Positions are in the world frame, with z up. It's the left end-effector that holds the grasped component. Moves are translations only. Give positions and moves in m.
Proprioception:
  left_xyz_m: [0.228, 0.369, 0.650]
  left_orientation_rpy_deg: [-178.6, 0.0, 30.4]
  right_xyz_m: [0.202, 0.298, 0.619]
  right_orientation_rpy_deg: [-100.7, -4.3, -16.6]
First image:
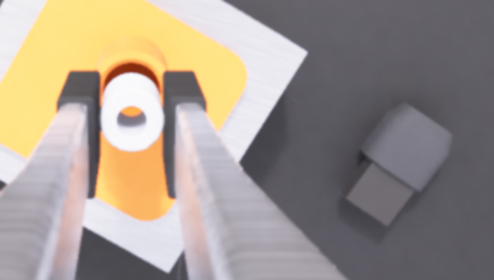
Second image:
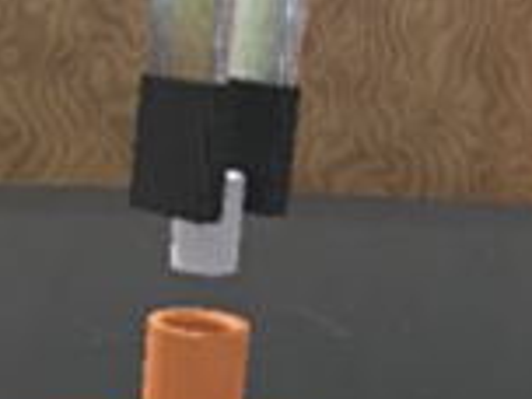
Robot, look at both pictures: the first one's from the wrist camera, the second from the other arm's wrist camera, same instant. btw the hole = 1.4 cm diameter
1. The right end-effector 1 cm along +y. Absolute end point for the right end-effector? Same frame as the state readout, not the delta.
[0.202, 0.308, 0.619]

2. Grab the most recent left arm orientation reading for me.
[-178.6, 0.0, 30.4]
